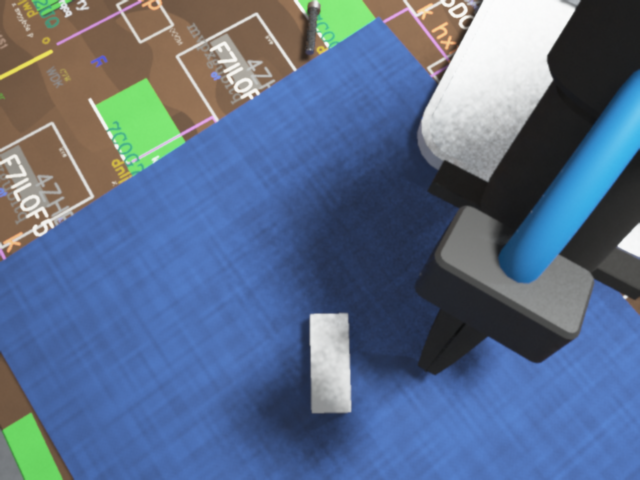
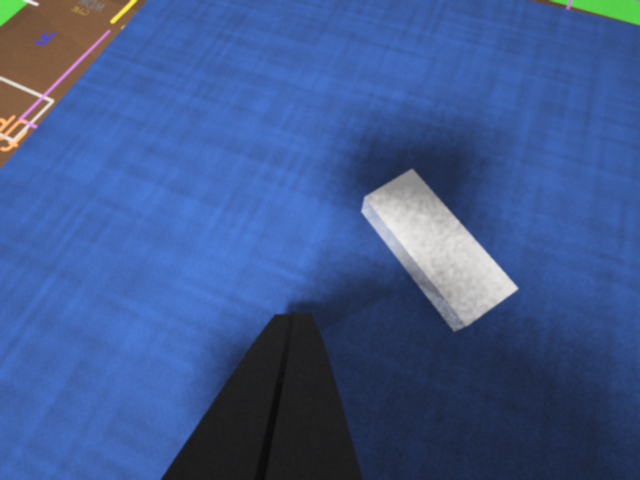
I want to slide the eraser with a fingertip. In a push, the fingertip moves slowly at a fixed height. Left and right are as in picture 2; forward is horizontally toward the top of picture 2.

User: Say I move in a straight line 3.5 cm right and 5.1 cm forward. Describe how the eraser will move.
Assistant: It slides, and turns clockwise by about 30° (seen from above).

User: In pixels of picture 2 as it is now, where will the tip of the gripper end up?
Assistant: [392, 184]

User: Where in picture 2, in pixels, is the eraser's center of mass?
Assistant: [432, 246]

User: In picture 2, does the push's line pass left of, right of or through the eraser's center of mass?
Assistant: Left of it
